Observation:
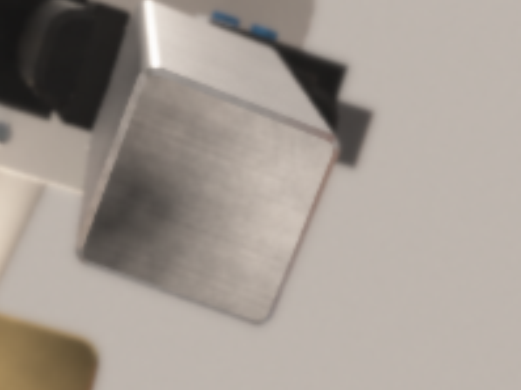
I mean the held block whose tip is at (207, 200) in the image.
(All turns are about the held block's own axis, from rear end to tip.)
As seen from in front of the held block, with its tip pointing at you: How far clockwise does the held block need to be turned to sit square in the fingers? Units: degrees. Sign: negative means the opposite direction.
-2
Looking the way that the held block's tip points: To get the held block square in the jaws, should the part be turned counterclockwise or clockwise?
Clockwise
